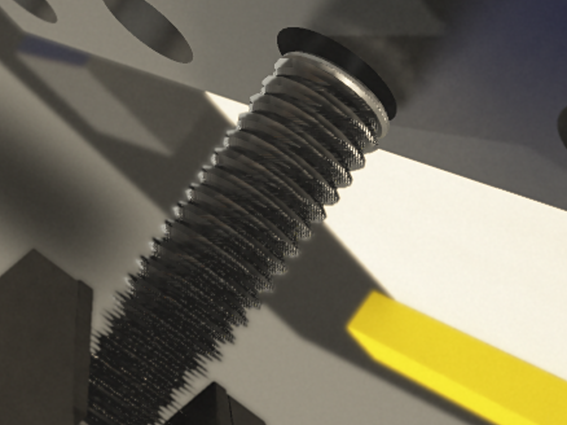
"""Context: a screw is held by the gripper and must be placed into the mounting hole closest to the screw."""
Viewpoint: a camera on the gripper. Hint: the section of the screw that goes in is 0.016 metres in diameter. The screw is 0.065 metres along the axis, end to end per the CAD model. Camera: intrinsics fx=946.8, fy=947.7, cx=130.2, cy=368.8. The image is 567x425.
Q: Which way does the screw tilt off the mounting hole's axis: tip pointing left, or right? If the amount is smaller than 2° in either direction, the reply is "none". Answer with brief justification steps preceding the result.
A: Tip at [336, 92]
30 mm back along its center line: [188, 297]
If it were straight, that would be at [188, 297]
The difference has a component of 0.0 px left
At about 8.45 px/mm, that's 0.0 / 8.45 = 0.0 mm
Its rear end leans asin(0.0 / 30) = 0° that way
So: none
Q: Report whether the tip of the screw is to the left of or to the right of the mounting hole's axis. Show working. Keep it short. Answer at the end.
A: Tip at [336, 92], mounting hole at [335, 76]
Gap along the axis ≈ 1.6 mm
Pushed straight in, it lands at [344, 81]
Its miss has a component of 10.2 px right
Scale that way ≈ 8.43 px/mm
Offset = 10.2 / 8.43 = 1.2 mm
So: Right
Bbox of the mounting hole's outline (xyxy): [277, 27, 396, 122]
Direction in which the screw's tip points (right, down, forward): [0.59, -0.81, 0.00]
